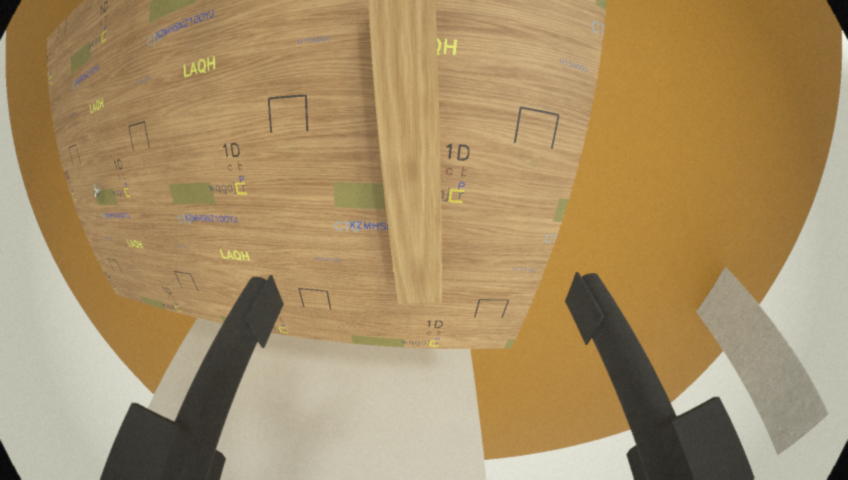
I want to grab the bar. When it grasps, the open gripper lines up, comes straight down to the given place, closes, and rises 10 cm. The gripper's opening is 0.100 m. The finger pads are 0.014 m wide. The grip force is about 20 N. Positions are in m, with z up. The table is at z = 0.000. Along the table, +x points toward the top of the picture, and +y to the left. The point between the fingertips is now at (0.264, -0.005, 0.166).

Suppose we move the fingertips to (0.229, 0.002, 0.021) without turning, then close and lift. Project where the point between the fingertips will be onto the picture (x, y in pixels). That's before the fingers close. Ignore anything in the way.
(414, 198)

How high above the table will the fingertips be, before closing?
0.021 m

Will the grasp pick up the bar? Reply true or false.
true
